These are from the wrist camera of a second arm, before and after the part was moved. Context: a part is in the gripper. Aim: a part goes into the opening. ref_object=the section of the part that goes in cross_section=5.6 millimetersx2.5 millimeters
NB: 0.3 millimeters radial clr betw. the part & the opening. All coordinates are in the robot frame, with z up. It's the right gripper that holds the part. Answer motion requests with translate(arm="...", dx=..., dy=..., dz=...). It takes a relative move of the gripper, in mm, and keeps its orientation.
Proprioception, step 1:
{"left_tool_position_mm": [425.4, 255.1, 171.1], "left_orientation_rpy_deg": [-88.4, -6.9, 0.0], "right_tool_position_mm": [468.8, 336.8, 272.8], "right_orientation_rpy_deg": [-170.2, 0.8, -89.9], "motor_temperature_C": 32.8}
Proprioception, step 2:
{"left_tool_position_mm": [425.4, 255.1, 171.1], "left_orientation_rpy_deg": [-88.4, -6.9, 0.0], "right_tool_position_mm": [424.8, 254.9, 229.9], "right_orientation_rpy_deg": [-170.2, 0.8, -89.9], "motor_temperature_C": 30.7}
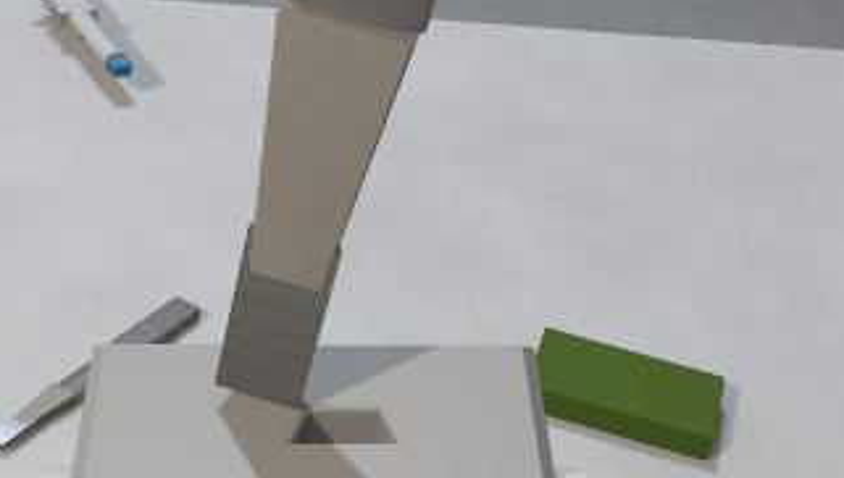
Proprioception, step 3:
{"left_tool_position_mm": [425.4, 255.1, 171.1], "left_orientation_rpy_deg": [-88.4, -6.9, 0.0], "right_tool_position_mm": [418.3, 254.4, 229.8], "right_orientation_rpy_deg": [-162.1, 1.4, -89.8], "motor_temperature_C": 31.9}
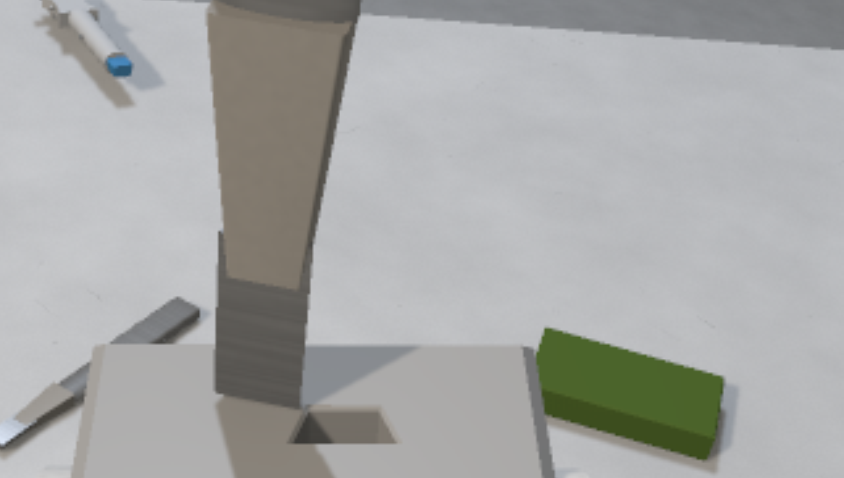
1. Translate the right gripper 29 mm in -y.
translate(arm="right", dx=0.0, dy=-29.0, dz=0.0)
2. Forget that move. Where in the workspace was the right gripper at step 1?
[468.8, 336.8, 272.8]
